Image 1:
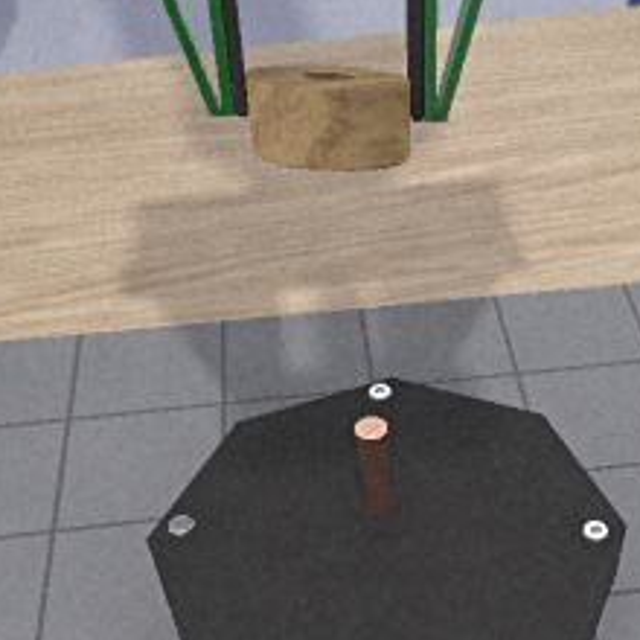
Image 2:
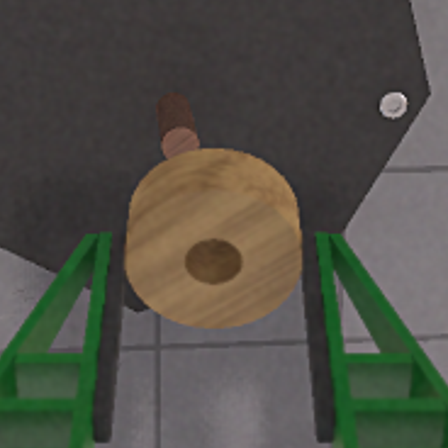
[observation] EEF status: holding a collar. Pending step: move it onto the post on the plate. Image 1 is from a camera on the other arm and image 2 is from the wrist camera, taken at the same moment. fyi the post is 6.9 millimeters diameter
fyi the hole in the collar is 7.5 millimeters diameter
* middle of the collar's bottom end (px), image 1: (333,153)
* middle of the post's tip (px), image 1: (371,428)
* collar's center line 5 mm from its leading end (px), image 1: (330,114)
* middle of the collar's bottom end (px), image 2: (213,217)
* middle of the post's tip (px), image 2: (180,145)
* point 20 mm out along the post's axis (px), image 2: (188,183)
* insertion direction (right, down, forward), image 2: [-0.09, -0.30, 0.95]
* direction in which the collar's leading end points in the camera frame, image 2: [0.00, -0.53, 0.85]
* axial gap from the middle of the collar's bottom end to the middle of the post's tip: 60.7 mm
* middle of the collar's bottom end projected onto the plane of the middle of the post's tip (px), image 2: (182,89)
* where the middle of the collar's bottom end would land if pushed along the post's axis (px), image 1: (374,463)
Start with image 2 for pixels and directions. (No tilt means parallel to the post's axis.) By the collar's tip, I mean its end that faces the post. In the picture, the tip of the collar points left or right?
right
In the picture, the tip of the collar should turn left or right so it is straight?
left
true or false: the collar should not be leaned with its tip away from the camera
false
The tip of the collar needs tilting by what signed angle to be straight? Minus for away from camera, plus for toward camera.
-13.7°
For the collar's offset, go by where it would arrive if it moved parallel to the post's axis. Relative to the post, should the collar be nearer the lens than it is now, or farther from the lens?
Farther
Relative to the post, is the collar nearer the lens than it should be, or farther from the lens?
Nearer
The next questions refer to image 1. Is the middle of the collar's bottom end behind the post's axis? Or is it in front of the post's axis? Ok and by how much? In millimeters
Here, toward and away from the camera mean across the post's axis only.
10.7 mm in front
